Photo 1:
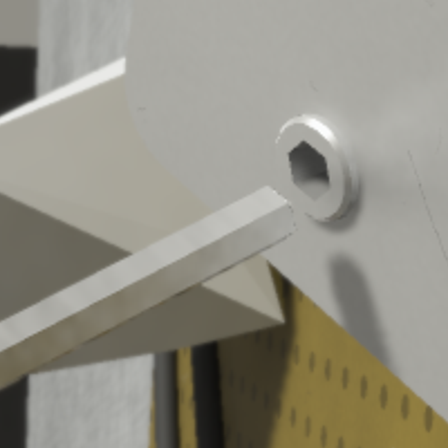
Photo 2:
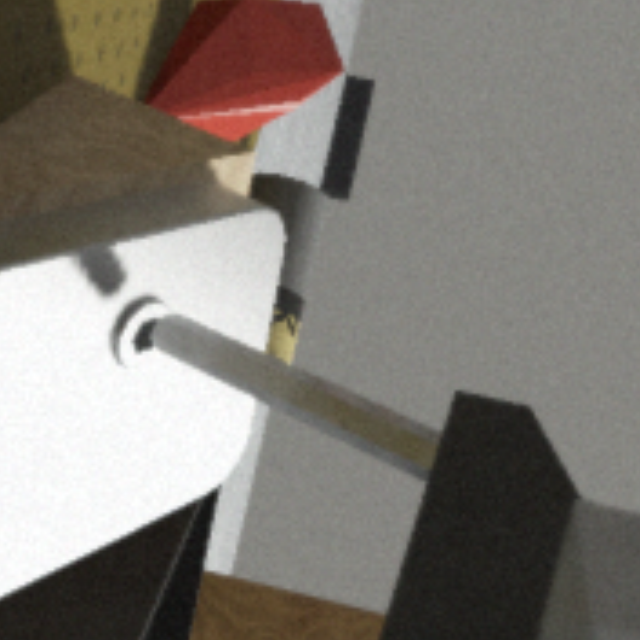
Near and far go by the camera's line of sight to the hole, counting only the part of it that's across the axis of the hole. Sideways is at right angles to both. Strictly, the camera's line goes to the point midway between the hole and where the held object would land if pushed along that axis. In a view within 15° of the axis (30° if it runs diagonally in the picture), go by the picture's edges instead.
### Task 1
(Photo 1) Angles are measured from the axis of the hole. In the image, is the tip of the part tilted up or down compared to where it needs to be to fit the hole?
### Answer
up

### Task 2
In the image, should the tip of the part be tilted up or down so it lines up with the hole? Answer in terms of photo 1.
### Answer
down

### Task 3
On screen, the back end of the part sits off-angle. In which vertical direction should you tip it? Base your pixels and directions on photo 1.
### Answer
Up

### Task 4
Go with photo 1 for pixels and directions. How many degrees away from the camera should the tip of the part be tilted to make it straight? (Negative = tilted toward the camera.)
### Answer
2.5°

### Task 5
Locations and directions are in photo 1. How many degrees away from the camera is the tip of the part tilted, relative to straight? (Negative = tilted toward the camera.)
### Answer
-2.5°

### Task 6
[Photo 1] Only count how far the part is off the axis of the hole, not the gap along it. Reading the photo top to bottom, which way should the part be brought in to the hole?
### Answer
Toward the top

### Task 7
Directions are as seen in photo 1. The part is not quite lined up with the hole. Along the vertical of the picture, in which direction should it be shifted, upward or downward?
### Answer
Upward

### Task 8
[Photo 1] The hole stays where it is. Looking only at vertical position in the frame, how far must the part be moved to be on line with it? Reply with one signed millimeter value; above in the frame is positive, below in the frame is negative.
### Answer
+2.2 mm

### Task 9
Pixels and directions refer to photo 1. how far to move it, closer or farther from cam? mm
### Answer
closer, 1.3 mm

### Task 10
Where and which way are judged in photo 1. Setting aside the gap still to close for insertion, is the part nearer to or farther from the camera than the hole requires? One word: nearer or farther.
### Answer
farther
